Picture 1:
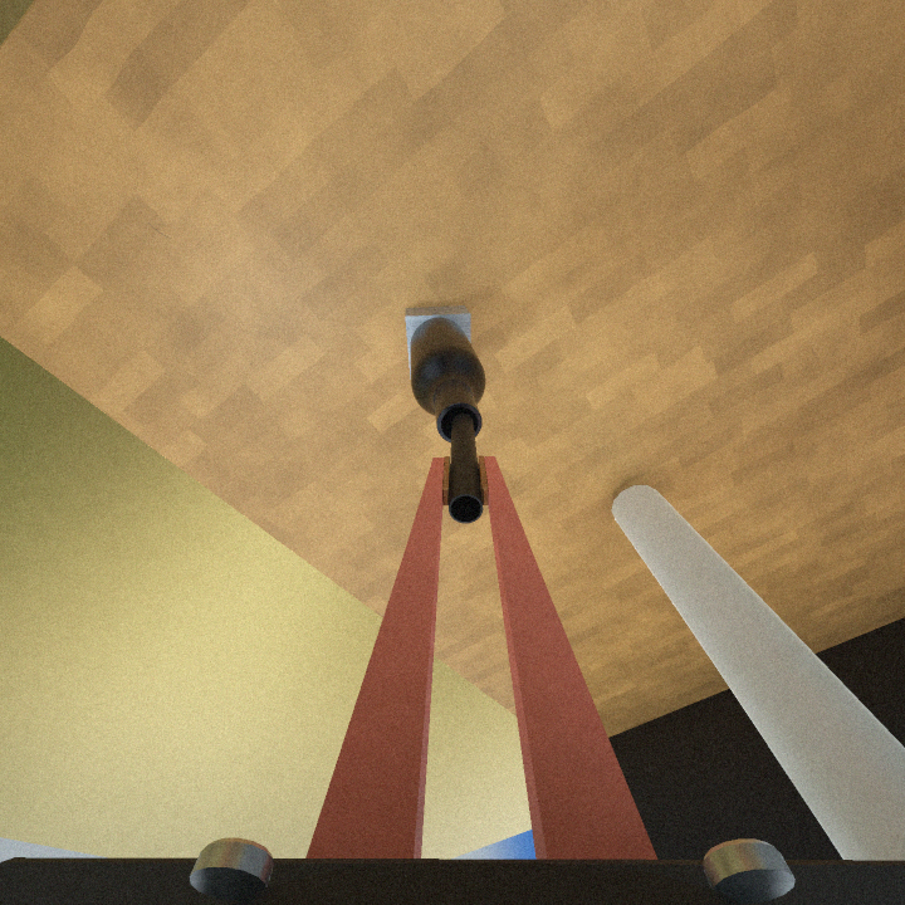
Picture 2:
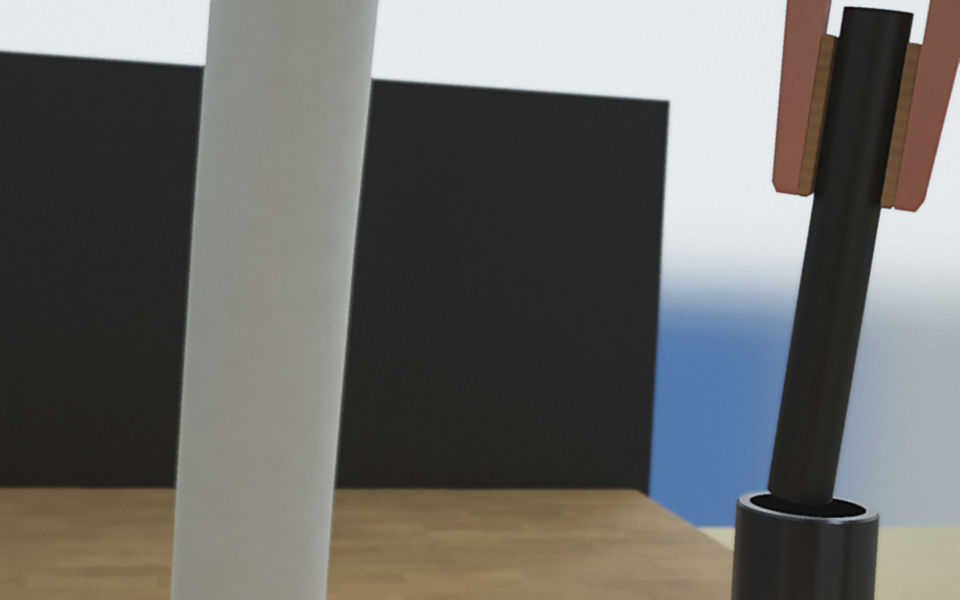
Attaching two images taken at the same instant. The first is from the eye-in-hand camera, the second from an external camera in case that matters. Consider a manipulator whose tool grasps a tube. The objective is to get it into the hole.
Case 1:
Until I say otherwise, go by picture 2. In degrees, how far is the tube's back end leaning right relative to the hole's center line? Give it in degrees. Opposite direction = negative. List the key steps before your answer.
Tip at (799, 493)
50 mm back along its center line: (853, 166)
If it were straight, that would be at (819, 163)
The difference has a component of 33.5 px right
At about 7.0 px/mm, that's 33.5 / 7.0 = 4.8 mm
Its back end leans asin(4.8 / 50) = 6° that way, so its tip points left
Answer: 6

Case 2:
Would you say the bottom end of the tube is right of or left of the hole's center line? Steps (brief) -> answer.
Tip at (799, 493), hole at (807, 505)
Gap along the axis ≈ 1.9 mm
Pushed straight in, it lands at (798, 505)
Its miss has a component of 8.5 px left
Scale that way ≈ 6.76 px/mm
Offset = 8.5 / 6.76 = 1.3 mm
Answer: left

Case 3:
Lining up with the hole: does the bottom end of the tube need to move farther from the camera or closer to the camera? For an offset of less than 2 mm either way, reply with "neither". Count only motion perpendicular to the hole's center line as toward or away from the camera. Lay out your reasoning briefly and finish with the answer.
Picture 2: tip at (799, 493), hole at (807, 505)
Picture 1: tip at (462, 423), hole at (459, 424)
Let g be the gap along the axis, d the offset away from picture 2's camera, and s the offset to the right in picture 2
s ≈ -1.3 mm
In picture 2 it looks 1.7 mm out along the axis: 0.98 g + 0.19 d = 1.7
In picture 1 it looks 0.1 mm out along the axis: 0.46 g + 0.88 d - 0.1 s = 0.1
Solving: g = 1.9 mm, d = -1.0 mm
Answer: neither

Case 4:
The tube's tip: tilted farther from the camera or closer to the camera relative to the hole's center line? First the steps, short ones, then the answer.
If it were straight, the tube would be seen about 79° from end-on
It's seen about 72° from end-on
Its back end leans 79 - 72 = 7° closer to the camera, so its tip points farther from the camera
Answer: farther

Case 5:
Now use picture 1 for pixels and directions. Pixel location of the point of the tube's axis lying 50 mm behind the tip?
(464, 473)

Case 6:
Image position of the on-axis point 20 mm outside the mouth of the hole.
(465, 445)

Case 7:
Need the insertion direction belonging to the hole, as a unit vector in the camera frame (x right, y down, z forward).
[-0.10, -0.51, 0.86]

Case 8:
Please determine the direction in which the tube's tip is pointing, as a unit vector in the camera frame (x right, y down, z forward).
[0.01, -0.41, 0.91]

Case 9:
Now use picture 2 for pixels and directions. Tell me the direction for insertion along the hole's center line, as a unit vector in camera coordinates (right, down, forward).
[-0.05, 1.00, 0.05]

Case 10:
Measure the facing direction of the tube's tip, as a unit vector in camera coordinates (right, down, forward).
[-0.11, 0.98, 0.19]

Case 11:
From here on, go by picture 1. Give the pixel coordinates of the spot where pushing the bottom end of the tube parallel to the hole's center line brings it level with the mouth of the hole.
(462, 422)

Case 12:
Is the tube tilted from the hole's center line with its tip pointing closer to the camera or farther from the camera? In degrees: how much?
farther, 8°
